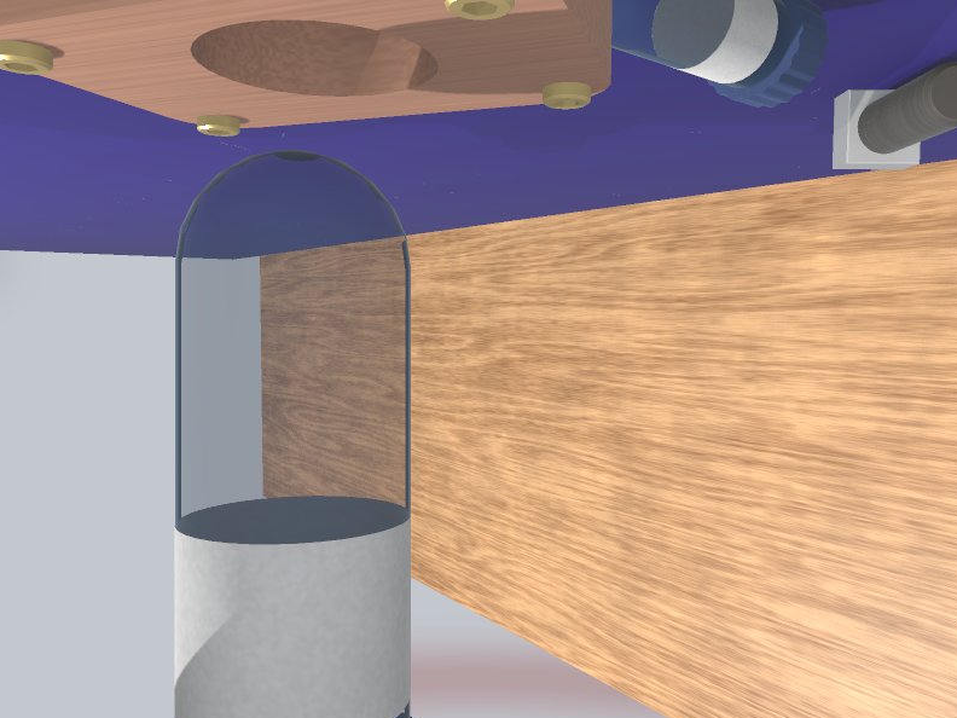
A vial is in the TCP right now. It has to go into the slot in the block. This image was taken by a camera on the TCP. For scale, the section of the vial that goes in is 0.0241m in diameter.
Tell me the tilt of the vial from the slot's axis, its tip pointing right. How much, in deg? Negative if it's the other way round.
1

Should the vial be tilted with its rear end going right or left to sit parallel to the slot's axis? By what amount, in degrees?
Right, 1°

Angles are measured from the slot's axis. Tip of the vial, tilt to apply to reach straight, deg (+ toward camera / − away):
3°

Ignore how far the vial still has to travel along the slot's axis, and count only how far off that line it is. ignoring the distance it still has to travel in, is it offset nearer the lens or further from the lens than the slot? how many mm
further from the lens, 2.7 mm

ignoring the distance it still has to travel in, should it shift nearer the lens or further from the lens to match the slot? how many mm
nearer the lens, 2.7 mm
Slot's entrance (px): (318, 64)
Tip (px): (297, 155)
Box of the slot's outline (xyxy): [190, 20, 438, 96]
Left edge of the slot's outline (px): (192, 54)
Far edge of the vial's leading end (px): (297, 160)
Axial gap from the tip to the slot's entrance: 8.9 mm
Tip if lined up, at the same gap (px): (319, 151)
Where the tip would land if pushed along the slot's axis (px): (296, 70)
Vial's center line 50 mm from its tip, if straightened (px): (301, 615)
